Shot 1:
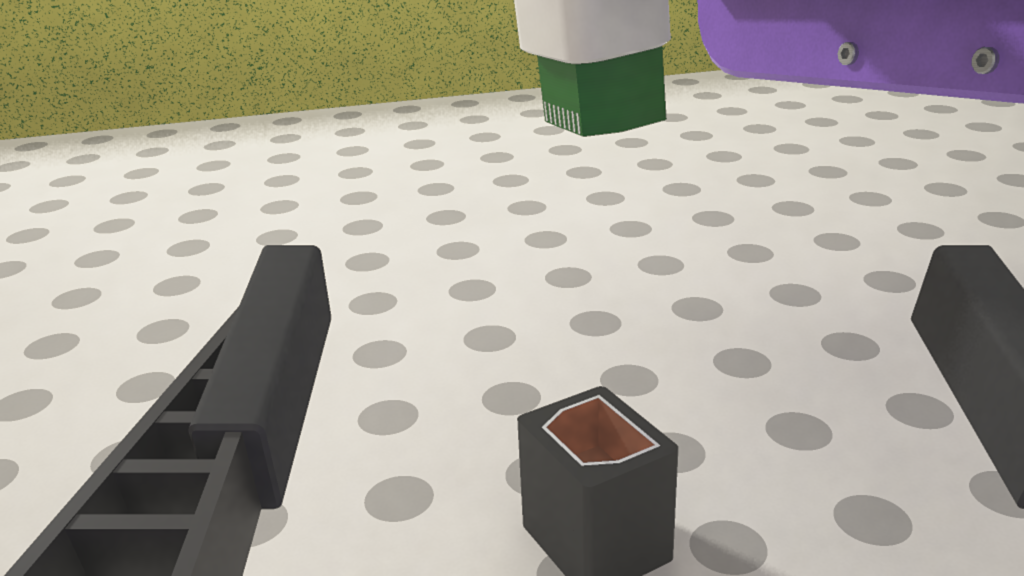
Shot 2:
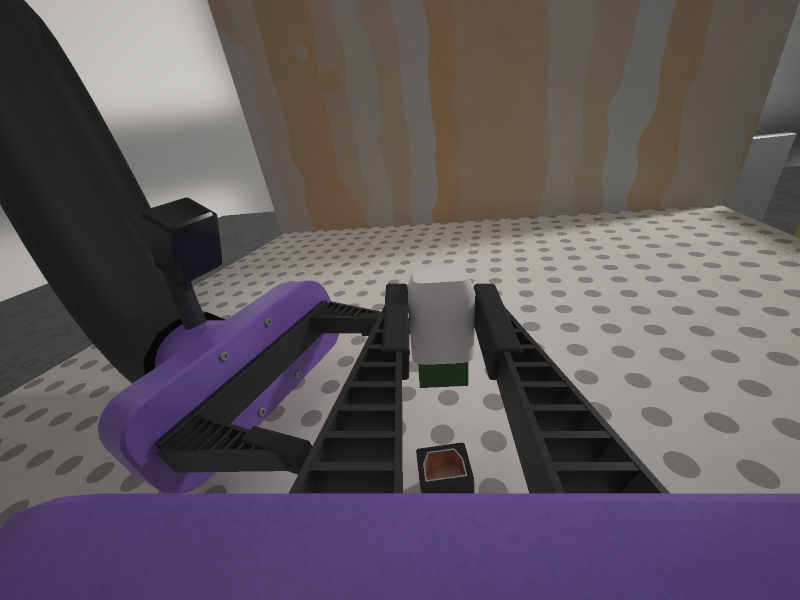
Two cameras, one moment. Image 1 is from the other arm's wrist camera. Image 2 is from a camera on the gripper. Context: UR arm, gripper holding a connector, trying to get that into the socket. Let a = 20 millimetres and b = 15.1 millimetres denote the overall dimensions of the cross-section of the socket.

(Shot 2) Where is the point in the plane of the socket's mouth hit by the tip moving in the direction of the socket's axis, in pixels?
(451, 469)
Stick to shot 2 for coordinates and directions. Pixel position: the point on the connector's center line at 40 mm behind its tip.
(439, 289)
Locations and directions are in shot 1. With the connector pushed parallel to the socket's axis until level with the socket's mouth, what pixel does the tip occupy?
(600, 418)
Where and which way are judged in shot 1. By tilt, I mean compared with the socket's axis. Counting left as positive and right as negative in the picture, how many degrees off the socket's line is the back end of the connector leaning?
5°
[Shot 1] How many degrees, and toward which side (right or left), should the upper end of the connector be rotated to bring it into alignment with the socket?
5° to the right
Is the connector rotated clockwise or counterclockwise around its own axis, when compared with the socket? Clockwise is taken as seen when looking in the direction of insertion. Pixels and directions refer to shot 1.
clockwise
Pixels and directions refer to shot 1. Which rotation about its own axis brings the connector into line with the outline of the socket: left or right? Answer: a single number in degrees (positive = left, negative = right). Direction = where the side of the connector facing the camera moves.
-4
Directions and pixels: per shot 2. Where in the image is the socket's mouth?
(443, 463)
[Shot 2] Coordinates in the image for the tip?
(442, 375)
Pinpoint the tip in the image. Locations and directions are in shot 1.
(599, 120)
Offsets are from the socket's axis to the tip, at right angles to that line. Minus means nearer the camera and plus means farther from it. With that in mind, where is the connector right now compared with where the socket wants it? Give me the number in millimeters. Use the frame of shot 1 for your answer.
+4.8 mm
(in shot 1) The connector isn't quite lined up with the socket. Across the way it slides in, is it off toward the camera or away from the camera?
away
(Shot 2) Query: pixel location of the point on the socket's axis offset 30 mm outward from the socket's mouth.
(439, 424)
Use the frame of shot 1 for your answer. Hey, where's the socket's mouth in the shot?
(595, 432)
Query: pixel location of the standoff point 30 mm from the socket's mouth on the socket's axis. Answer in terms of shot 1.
(594, 302)
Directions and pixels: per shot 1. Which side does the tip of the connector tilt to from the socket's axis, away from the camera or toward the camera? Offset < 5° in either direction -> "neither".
neither
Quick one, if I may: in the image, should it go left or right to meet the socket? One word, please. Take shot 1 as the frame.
left
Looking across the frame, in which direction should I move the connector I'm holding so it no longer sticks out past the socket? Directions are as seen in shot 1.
To the left.
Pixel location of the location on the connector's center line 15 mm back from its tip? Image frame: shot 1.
(591, 33)
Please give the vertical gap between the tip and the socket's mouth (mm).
63.9 mm
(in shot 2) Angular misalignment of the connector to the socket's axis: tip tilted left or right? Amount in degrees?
left, 3°
